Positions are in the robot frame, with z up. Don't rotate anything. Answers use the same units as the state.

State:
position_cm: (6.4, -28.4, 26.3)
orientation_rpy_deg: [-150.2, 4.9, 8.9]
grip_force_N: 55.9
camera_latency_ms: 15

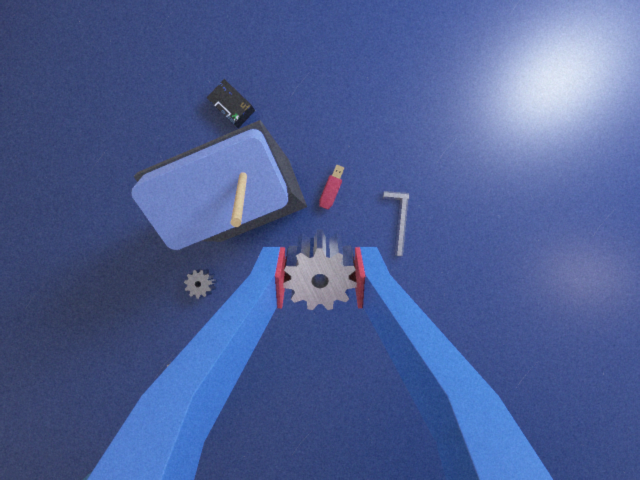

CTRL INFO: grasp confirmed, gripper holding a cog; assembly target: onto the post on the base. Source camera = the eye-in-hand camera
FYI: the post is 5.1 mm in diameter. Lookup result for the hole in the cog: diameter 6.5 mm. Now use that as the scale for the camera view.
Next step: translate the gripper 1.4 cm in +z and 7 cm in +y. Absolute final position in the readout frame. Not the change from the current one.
(6.4, -21.4, 27.7)
